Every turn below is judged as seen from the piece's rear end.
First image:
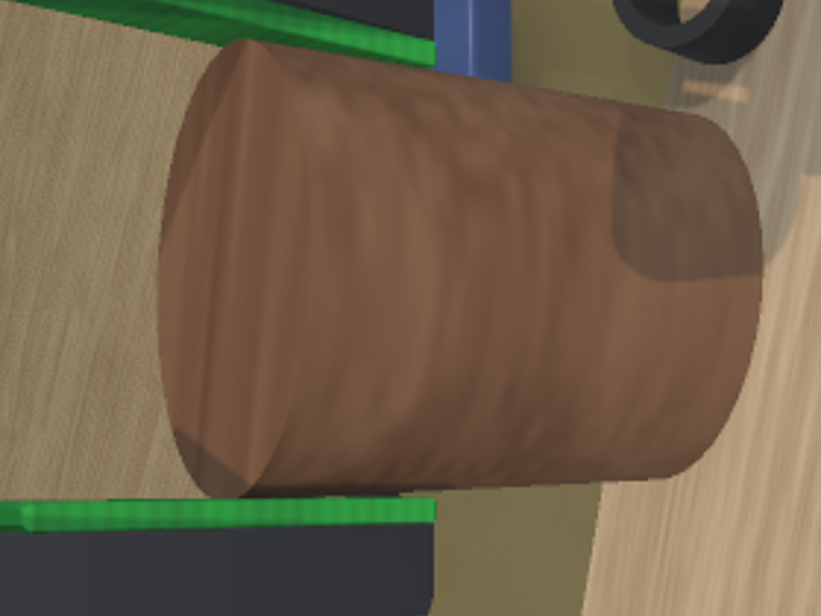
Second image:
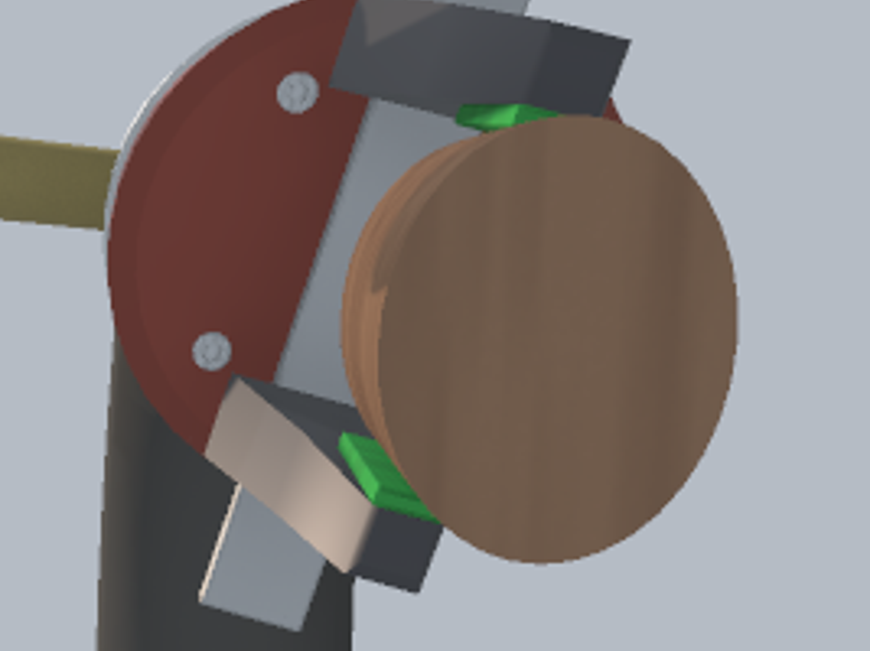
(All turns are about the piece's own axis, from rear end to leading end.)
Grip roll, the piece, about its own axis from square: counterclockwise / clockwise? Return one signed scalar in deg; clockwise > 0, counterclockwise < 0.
17

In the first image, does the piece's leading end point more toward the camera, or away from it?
away
